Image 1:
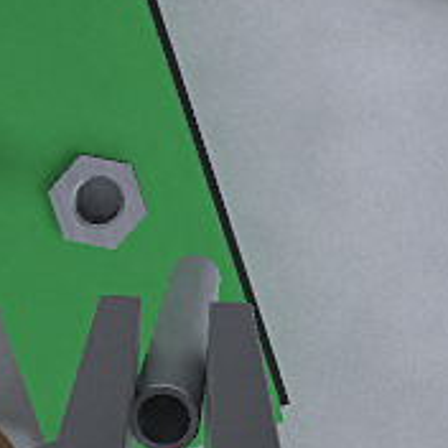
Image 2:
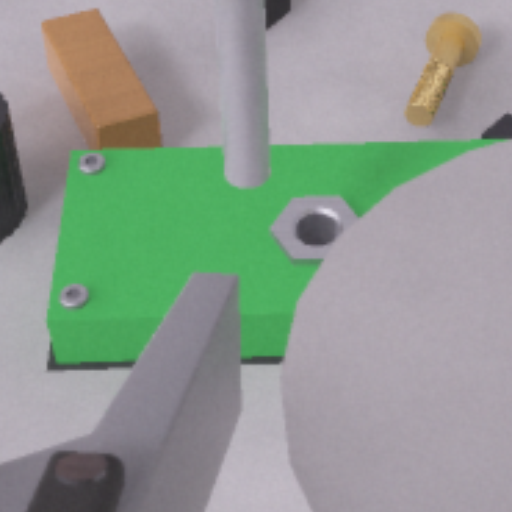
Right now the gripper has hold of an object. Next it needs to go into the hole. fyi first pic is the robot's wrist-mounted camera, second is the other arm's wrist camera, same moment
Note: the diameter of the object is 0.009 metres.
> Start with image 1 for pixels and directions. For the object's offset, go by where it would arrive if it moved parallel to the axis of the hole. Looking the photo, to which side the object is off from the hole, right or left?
Right

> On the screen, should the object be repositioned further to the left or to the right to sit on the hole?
It should be repositioned further to the left.

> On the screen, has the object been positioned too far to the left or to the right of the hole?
It has been positioned too far to the right.

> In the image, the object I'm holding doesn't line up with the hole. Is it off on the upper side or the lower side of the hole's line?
lower

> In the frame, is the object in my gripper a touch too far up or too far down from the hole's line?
down

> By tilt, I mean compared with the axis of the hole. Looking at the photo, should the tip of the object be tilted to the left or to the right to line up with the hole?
To the left.
